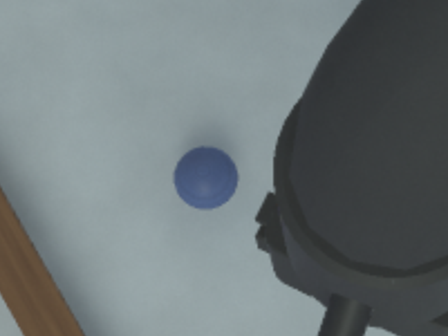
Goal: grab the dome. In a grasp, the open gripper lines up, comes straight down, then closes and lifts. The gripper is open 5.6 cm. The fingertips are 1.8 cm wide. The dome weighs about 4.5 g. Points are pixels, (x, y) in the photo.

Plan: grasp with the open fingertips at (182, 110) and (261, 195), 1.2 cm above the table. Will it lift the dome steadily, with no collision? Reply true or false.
false
